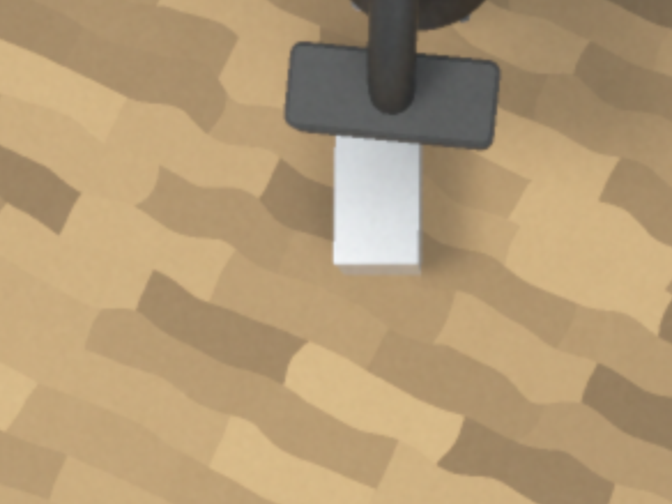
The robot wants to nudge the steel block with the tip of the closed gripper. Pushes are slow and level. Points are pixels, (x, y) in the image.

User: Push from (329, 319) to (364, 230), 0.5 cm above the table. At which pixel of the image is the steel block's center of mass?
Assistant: (380, 177)

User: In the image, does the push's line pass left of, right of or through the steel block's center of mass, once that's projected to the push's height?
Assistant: Through it

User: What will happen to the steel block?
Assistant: It slides along with almost no turn.
